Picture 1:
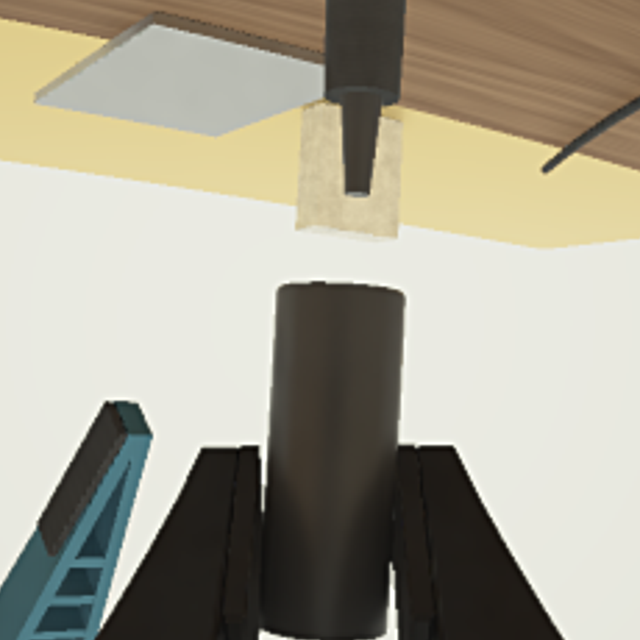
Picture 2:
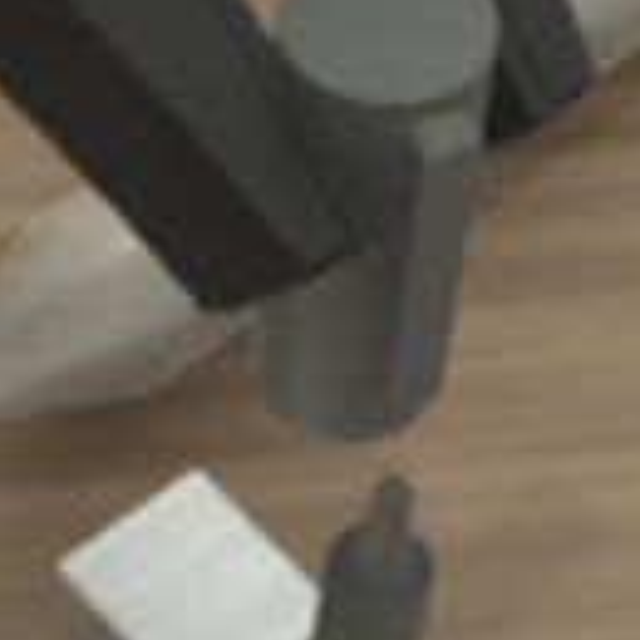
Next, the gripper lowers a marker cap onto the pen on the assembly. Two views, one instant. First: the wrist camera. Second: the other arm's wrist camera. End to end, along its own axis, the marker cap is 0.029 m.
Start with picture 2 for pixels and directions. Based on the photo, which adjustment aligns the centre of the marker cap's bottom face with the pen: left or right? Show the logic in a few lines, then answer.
Leading end at x=345, y=368, pen at x=393, y=489
Gap along the axis ≈ 9.2 mm
Pushed straight on, it lands at x=333, y=455
Its miss has a component of 65.1 px left
Scale that way ≈ 16.27 px/mm
Offset = 65.1 / 16.27 = 4.0 mm
Answer: right
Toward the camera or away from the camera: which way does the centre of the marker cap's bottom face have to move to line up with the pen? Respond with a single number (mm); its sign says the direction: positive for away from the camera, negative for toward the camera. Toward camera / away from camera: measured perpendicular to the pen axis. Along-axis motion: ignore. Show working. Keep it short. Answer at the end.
Picture 2: leading end at x=345, y=368, pen at x=393, y=489
Picture 1: leading end at x=341, y=290, pen at x=356, y=194
Let g be the gap along the axis, d the offset away from picture 2's camera, and s the offset to the right in picture 2
s ≈ -4.0 mm
In picture 2 it looks 6.5 mm out along the axis: 0.55 g + 0.83 d + 0.02 s = 6.5
In picture 1 it looks 8.2 mm out along the axis: 0.98 g - 0.12 d + 0.15 s = 8.2
Solving: g = 9.2 mm, d = 1.8 mm
Answer: -1.8
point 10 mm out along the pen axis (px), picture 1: x=351, y=304
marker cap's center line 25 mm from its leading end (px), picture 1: x=325, y=582
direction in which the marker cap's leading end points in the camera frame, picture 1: [0.06, -0.99, 0.09]
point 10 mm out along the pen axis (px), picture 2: x=410, y=396
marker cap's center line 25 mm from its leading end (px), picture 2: x=380, y=76
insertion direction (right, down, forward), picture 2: [-0.02, 0.54, 0.84]
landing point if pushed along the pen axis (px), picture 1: x=346, y=184
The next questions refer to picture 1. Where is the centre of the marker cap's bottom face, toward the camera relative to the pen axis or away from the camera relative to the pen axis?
toward
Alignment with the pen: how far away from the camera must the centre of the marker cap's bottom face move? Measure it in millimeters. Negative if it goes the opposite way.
4.3
